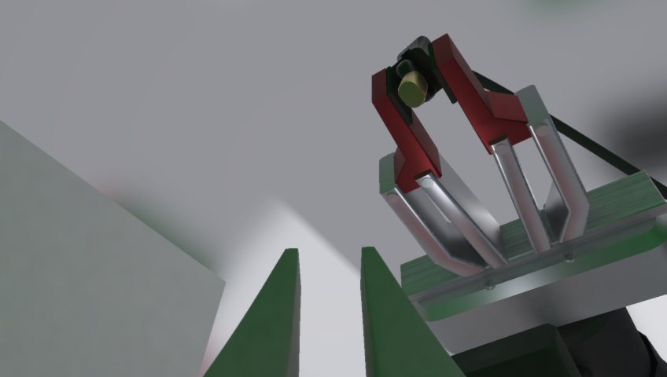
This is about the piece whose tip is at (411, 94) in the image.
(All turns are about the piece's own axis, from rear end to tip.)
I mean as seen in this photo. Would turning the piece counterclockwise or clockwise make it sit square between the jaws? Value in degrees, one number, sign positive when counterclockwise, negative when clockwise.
-12
